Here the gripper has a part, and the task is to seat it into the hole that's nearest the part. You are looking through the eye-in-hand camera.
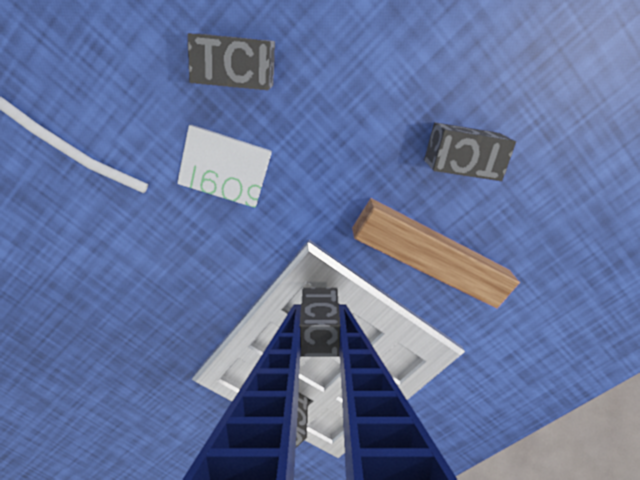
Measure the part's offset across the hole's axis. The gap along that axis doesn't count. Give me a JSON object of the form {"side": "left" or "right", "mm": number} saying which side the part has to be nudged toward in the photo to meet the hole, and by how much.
{"side": "left", "mm": 4.2}
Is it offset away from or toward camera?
Toward
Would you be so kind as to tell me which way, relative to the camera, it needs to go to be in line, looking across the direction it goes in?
Away from the camera
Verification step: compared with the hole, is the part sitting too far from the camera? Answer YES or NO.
NO
